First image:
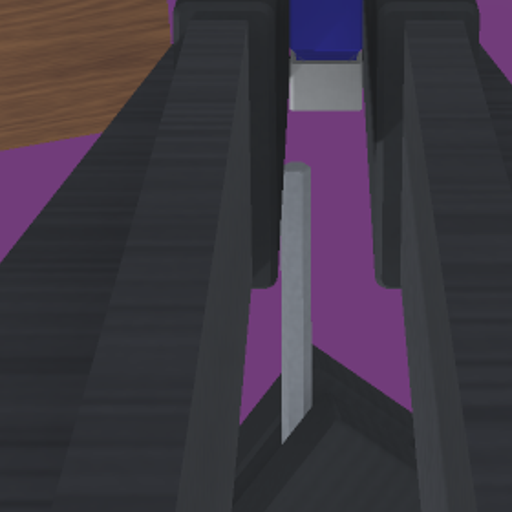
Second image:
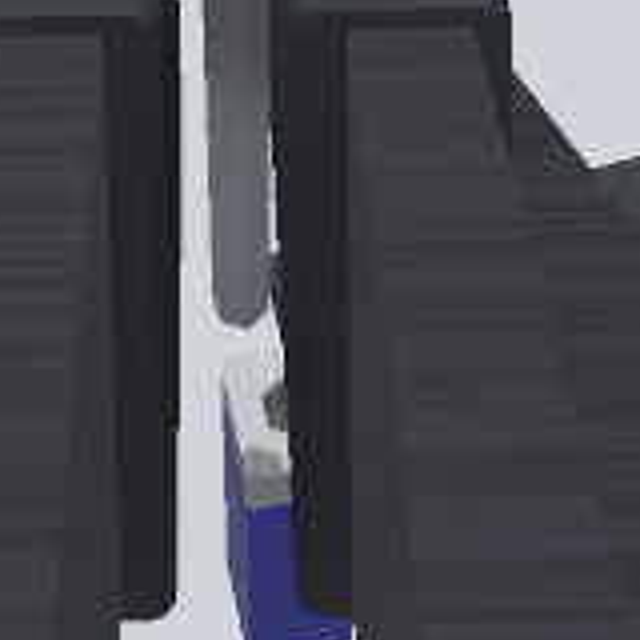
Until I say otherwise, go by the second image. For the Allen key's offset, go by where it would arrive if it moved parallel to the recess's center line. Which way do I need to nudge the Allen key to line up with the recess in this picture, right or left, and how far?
Right, 3 mm
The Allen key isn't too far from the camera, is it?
Yes, it is.
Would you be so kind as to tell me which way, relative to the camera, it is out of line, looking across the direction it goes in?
Away from the camera
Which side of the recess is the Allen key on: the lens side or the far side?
the far side
